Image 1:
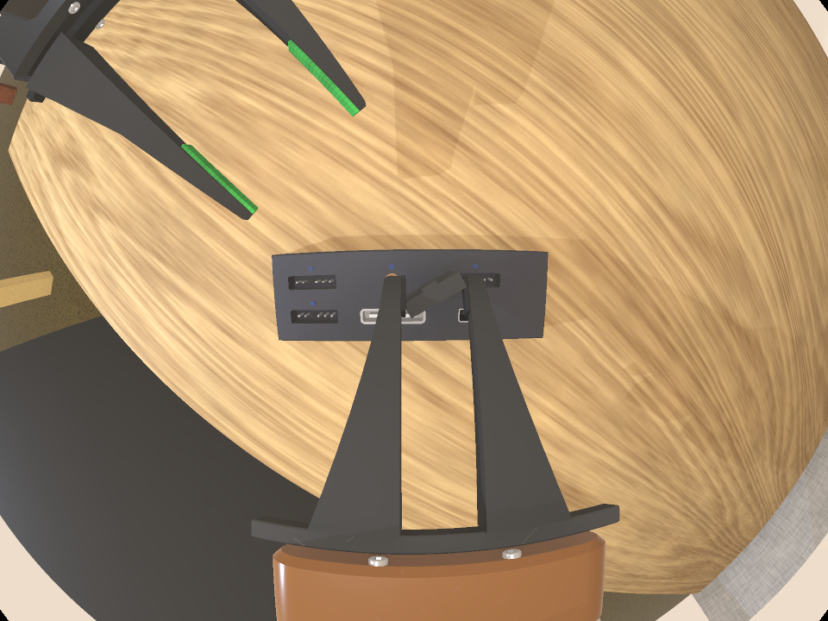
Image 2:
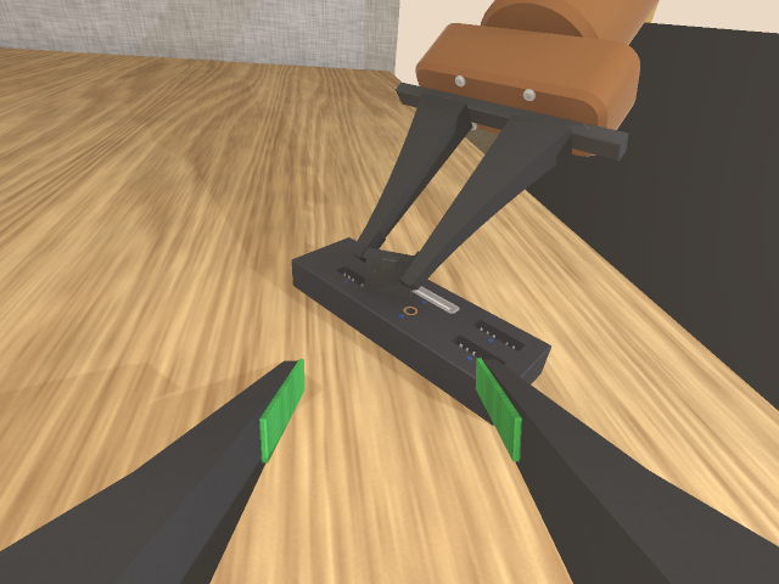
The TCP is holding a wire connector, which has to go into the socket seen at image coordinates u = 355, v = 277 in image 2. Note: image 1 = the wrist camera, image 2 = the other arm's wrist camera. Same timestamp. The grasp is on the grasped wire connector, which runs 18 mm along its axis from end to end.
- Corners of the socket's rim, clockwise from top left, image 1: (449, 272), (500, 273), (499, 287), (448, 287)
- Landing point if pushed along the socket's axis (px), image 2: (388, 291)
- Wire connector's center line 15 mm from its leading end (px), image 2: (390, 262)

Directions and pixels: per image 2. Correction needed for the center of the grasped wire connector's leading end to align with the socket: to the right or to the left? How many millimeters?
Left, 15.1 mm
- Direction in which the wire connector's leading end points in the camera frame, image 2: [-0.07, 0.82, 0.57]
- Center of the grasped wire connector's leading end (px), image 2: (388, 291)

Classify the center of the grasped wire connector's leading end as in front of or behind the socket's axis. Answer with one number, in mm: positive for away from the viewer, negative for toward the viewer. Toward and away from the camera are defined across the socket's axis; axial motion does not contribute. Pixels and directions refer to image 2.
-9.8
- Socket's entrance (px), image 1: (474, 280)
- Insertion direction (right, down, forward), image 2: [-0.07, 0.82, 0.57]
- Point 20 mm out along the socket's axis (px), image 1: (485, 286)
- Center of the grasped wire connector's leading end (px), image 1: (431, 288)
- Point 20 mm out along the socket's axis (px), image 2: (356, 239)

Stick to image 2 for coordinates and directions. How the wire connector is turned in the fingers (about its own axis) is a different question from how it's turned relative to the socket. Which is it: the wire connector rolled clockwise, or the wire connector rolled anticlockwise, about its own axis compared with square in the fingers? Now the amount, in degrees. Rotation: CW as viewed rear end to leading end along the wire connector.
Anticlockwise, 29.6 degrees

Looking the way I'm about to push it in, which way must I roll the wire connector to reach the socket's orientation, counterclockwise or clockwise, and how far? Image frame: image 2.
Clockwise, 29.6°.

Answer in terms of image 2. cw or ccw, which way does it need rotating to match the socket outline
cw
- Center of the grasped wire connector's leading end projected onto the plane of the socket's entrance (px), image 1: (431, 288)
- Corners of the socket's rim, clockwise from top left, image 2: (335, 270), (344, 266), (376, 285), (367, 289)

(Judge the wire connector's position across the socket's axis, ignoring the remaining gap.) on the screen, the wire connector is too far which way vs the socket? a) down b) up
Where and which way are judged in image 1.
a

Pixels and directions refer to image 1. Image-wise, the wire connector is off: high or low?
Low
